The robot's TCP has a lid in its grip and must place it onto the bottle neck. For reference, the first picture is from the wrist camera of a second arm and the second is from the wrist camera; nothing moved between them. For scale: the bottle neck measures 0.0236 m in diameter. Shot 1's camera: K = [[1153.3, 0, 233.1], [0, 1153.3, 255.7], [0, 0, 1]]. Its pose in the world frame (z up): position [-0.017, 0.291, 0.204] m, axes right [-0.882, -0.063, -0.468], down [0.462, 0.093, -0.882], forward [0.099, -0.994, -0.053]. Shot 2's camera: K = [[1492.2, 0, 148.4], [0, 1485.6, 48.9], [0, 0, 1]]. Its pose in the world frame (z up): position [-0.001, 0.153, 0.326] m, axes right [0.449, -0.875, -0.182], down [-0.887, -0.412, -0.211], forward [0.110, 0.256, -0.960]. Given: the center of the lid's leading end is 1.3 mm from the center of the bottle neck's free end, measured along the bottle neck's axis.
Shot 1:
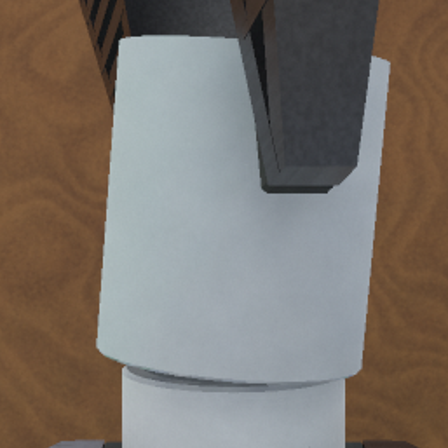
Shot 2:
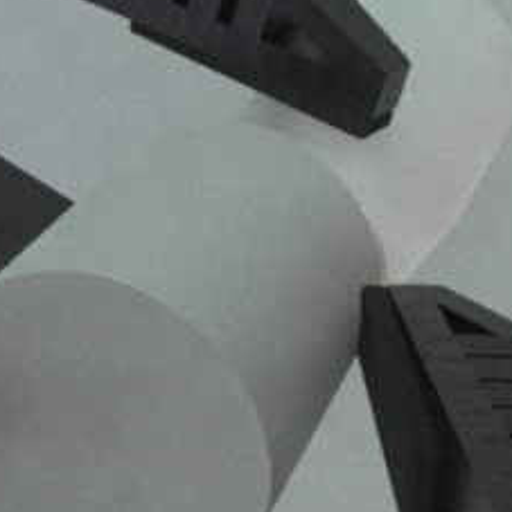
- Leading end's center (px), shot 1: (228, 356)
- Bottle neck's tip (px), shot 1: (233, 364)
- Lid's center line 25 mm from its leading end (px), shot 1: (249, 114)
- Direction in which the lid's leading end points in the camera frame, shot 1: [-0.08, 0.99, 0.09]
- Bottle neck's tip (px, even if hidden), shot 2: (260, 267)
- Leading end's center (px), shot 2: (235, 258)
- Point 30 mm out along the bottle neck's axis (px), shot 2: (136, 412)
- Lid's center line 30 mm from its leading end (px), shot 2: (100, 431)
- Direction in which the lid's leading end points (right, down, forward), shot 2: [0.39, -0.31, 0.87]
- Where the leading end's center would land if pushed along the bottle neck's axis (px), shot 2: (240, 253)
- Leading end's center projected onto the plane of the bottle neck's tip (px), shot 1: (228, 368)

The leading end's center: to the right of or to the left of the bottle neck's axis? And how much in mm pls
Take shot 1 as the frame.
0 mm

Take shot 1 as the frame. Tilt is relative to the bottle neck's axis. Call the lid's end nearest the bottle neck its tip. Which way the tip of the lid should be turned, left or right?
It should be turned to the right.
